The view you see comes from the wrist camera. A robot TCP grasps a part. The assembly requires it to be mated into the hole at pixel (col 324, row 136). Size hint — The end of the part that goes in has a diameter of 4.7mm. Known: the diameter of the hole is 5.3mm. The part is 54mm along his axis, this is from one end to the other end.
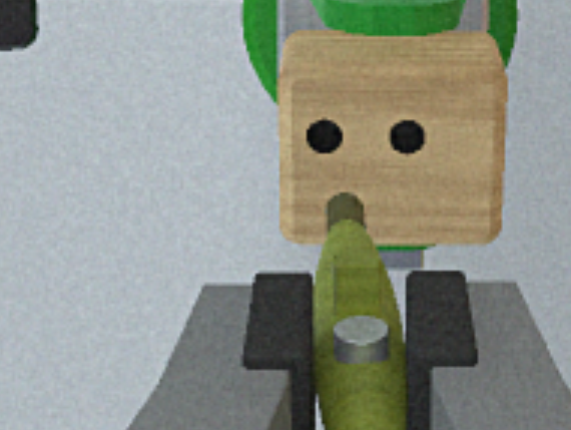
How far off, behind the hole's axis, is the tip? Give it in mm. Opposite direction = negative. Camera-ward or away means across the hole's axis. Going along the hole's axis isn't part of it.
-3.1
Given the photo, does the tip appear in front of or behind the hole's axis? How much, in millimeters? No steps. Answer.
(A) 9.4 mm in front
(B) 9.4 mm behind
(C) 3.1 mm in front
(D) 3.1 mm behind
C
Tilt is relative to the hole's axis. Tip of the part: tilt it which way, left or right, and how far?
3° to the right
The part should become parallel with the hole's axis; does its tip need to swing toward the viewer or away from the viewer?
toward
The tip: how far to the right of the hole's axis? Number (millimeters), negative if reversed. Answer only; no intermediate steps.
2.9
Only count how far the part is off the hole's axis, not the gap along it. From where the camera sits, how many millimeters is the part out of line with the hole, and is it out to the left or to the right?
2.9 mm, to the right
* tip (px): (344, 209)
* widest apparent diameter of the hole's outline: 37 px
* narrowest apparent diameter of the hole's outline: 34 px
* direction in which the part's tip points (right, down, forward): [-0.06, -0.26, 0.96]
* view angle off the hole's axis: 22°
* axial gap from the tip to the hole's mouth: 30.0 mm
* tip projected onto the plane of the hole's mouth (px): (345, 117)
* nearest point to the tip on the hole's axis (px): (319, 232)
